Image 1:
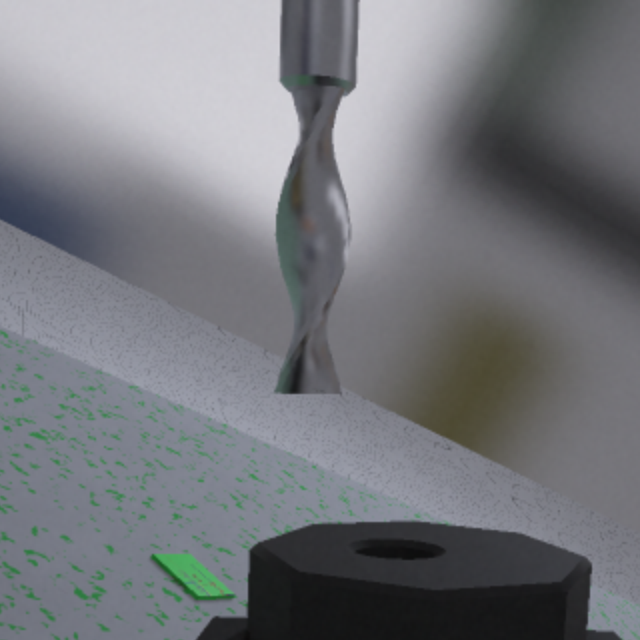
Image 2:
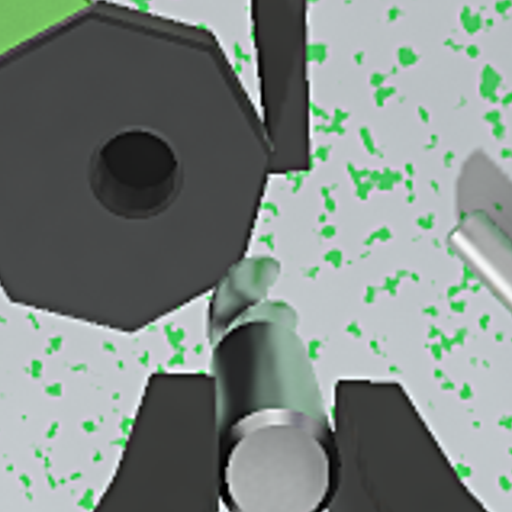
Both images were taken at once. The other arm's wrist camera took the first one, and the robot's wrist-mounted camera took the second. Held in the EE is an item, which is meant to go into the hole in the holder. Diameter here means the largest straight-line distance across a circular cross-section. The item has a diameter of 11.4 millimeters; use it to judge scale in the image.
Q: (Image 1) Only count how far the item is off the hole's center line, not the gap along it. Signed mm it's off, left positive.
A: 14 mm
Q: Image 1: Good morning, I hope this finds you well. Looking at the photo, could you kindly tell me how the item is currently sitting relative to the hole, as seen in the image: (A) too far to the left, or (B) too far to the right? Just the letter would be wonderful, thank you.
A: A
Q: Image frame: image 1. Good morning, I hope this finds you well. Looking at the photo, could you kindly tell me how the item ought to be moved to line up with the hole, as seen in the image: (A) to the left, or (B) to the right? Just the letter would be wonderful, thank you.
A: B
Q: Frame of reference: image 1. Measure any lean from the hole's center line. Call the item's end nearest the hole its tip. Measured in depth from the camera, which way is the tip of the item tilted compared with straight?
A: Away from the camera
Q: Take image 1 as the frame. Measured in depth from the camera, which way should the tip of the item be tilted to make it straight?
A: Toward the camera
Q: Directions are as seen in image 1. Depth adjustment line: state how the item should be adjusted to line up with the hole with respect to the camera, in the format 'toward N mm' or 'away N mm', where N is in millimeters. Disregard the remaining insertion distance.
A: toward 14 mm
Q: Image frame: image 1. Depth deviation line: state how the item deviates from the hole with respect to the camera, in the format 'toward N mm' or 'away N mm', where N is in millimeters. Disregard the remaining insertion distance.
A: away 14 mm
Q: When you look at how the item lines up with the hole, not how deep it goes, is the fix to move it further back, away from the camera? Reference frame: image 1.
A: No
